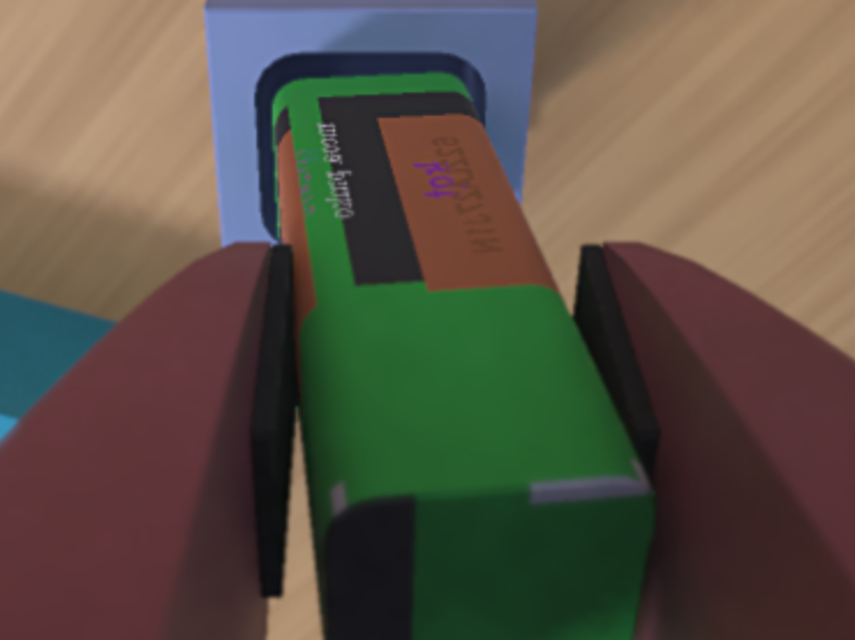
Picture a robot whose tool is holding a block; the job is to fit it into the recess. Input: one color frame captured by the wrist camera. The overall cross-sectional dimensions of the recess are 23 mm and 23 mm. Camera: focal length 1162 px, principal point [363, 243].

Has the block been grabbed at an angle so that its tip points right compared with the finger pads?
No

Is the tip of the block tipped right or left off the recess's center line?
Left

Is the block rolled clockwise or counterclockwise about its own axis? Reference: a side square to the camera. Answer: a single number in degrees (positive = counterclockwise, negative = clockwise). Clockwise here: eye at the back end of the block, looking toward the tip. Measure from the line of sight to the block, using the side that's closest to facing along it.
-13
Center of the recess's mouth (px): [370, 157]
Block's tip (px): [370, 163]
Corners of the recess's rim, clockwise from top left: [251, 52], [489, 52], [477, 252], [262, 252]
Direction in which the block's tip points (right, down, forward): [-0.12, -0.53, 0.84]
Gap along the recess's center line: 1.3 mm
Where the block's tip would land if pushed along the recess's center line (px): [370, 157]
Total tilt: 7°
